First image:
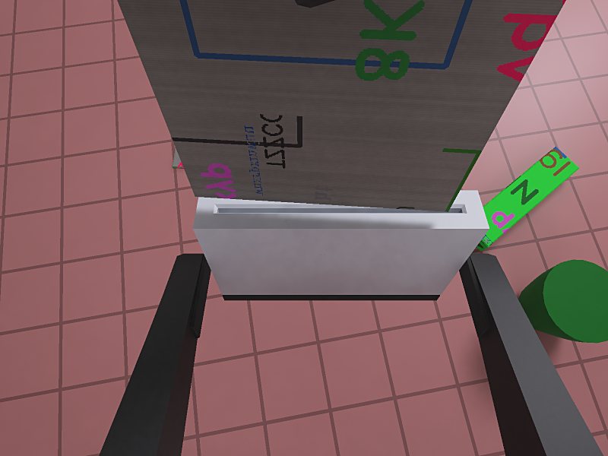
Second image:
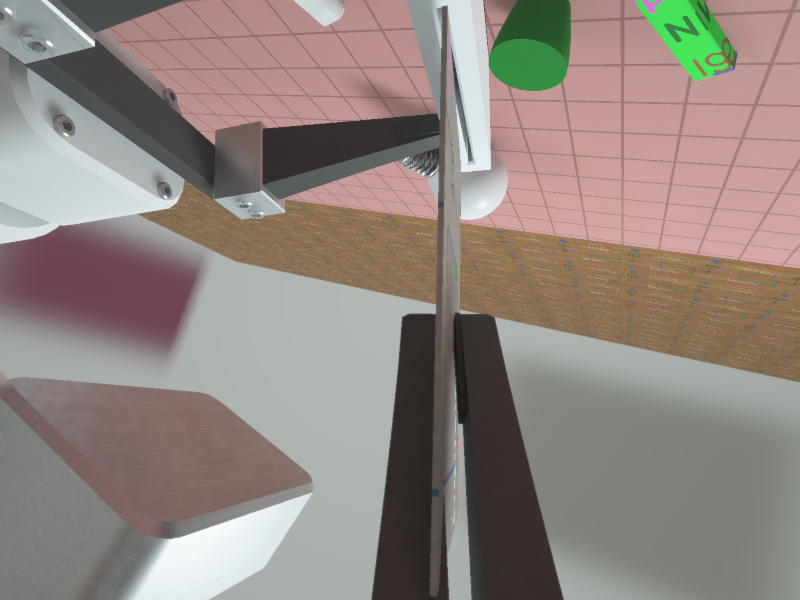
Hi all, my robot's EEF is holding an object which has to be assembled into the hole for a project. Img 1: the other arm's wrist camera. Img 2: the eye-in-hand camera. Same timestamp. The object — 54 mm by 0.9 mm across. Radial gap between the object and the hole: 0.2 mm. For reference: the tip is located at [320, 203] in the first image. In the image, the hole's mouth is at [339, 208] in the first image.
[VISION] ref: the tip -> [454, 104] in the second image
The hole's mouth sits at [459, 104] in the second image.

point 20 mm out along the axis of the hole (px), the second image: [459, 188]
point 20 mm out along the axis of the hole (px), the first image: [348, 142]

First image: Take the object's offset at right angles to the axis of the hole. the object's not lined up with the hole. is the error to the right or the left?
to the left

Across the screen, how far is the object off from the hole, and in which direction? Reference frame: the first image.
4.4 mm to the left

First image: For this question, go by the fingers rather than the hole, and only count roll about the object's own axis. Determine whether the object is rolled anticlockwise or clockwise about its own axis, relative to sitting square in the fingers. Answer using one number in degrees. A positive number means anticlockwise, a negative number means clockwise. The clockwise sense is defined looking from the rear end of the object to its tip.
8.3

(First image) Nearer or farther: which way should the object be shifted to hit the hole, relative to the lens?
Farther

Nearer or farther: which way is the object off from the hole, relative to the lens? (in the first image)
Nearer
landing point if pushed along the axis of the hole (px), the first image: [319, 210]
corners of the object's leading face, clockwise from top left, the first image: [202, 194], [440, 208], [441, 212], [201, 197]

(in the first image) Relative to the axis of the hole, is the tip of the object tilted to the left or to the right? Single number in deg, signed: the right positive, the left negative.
-0.1

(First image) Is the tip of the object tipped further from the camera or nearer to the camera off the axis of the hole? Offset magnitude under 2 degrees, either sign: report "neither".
neither
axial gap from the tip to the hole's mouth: 2.9 mm
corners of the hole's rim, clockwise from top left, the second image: [437, 15], [445, 14], [472, 161], [467, 162]
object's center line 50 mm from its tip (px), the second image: [450, 339]
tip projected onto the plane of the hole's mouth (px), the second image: [453, 92]
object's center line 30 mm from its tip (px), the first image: [327, 85]

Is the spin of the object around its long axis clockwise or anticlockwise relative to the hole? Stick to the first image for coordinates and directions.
clockwise

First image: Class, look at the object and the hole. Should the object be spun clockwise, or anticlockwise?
anticlockwise

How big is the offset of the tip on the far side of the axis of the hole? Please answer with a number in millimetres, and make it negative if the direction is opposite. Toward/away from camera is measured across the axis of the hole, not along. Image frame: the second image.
-4.4

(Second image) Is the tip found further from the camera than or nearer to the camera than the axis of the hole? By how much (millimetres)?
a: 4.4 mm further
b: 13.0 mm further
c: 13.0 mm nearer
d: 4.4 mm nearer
d

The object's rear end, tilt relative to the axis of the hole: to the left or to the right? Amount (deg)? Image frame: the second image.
left, 1.0 degrees

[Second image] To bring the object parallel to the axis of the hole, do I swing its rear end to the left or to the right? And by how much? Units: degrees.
right, 1.0 degrees
